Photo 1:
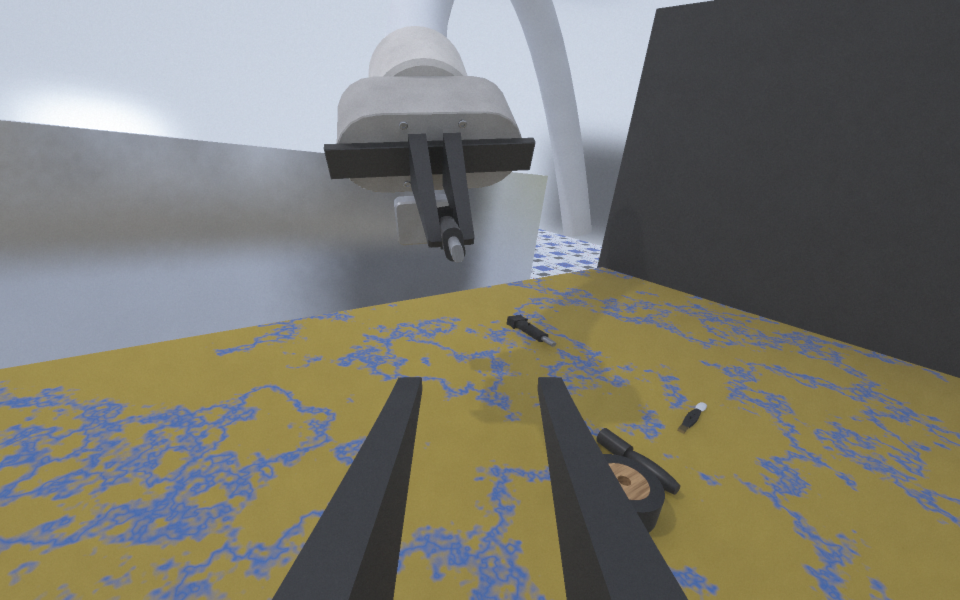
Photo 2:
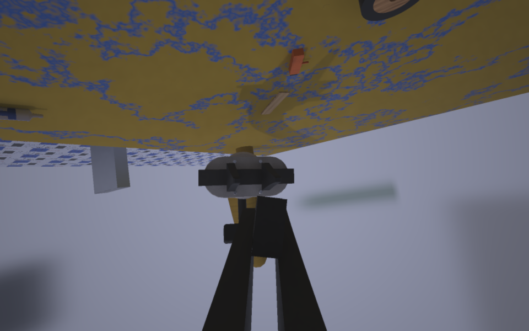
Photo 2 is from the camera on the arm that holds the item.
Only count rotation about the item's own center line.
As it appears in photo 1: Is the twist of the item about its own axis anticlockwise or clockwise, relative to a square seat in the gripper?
anticlockwise
